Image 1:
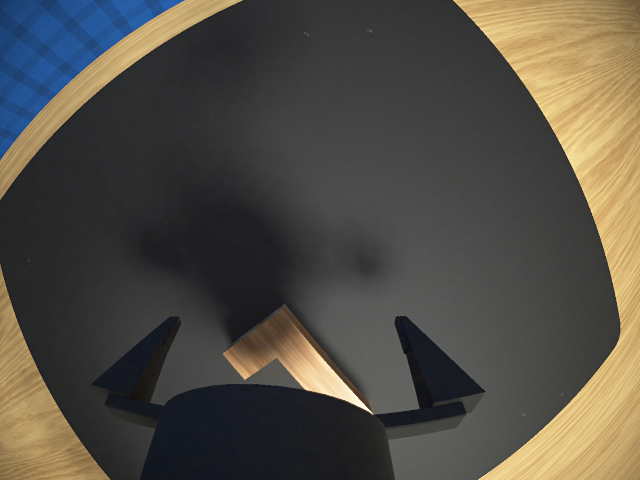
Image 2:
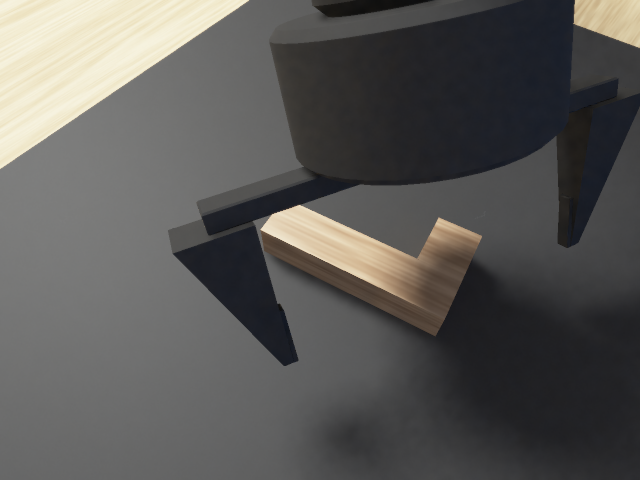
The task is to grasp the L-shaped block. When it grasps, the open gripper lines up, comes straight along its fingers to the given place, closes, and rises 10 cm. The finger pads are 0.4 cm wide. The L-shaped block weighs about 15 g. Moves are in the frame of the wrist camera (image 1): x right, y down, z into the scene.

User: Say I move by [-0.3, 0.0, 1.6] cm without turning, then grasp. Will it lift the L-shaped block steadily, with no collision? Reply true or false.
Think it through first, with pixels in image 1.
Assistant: Open fingertips: [188, 310] and [380, 310]
Their height above the table: 0.8 cm
Way in: clear.
The fingers overlap it by 0.9 cm from their tips.
They meet a corner or a slope.
That's too steep for friction to hold.
Answer: false
